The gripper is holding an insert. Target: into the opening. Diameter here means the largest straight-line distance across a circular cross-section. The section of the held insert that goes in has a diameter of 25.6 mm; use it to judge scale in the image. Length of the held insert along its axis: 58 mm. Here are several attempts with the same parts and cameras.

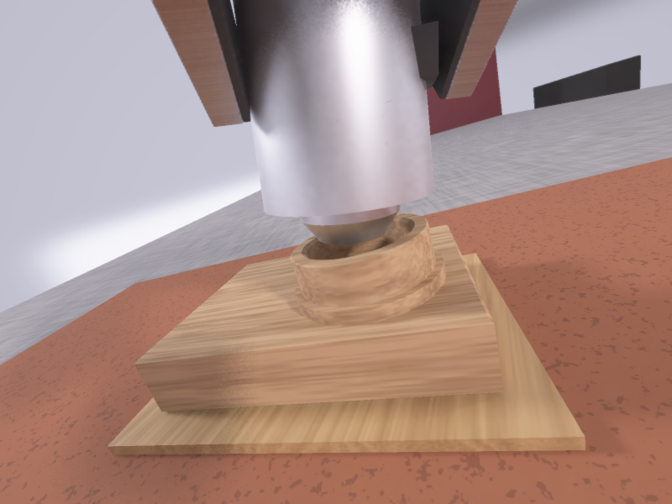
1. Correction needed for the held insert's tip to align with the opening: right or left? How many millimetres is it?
right, 1 mm

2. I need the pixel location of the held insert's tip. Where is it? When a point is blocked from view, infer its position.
[352, 234]

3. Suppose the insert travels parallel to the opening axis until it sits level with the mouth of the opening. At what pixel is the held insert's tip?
[353, 239]

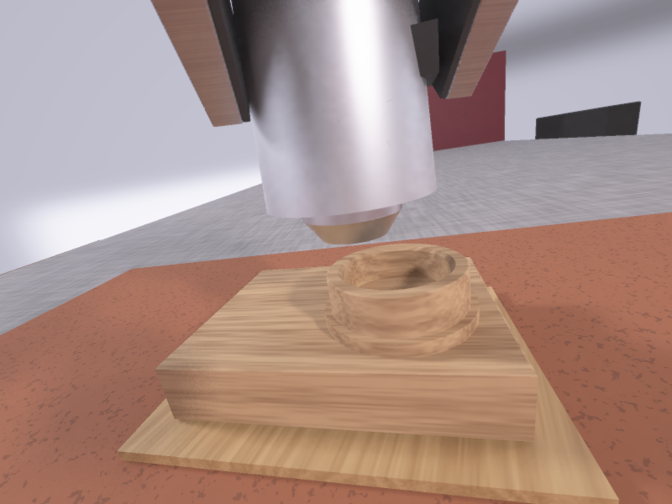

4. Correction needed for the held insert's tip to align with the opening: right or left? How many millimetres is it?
right, 10 mm

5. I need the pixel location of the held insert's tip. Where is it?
[354, 234]

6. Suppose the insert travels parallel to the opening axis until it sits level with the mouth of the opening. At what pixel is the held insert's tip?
[359, 270]

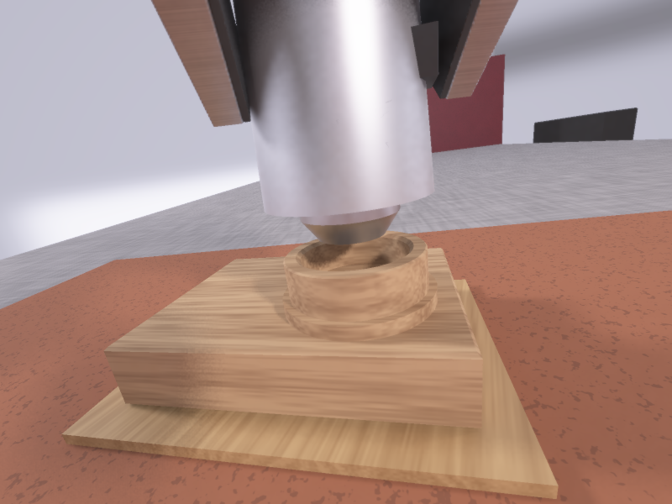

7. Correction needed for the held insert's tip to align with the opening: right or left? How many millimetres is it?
0 mm

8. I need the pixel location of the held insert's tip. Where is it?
[352, 234]

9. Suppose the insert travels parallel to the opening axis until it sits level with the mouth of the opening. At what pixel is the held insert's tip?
[353, 249]

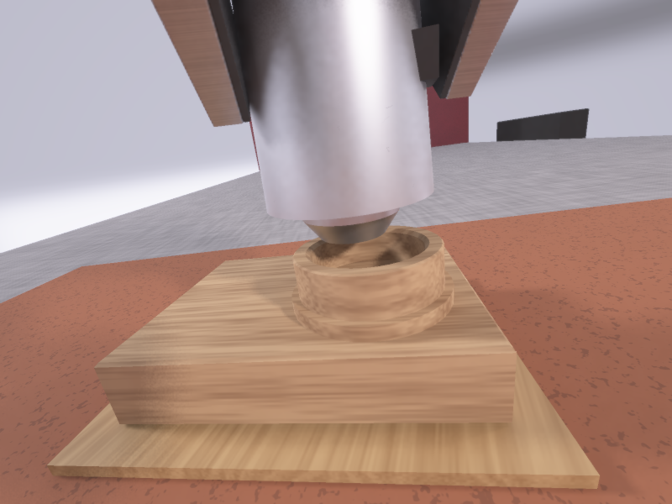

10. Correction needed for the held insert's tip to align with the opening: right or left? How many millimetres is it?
right, 3 mm

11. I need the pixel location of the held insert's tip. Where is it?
[353, 232]

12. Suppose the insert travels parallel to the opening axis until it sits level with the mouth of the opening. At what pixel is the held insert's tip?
[354, 240]

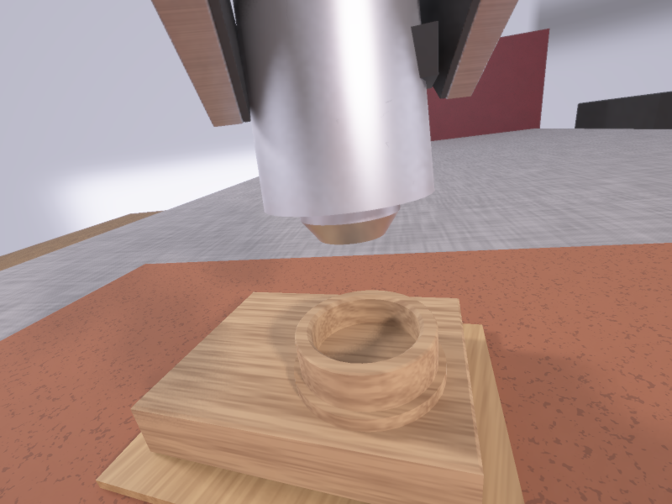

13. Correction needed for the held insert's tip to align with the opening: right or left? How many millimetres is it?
right, 1 mm

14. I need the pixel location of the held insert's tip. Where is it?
[352, 234]

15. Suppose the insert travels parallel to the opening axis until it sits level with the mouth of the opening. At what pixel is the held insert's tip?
[360, 310]

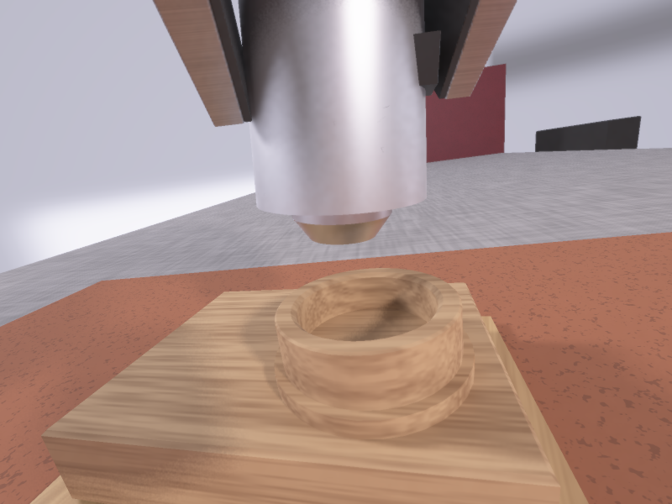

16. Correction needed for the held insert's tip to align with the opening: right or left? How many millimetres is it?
right, 3 mm

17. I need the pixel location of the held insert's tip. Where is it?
[342, 234]

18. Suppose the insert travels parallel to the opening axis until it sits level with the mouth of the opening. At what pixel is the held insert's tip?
[347, 268]
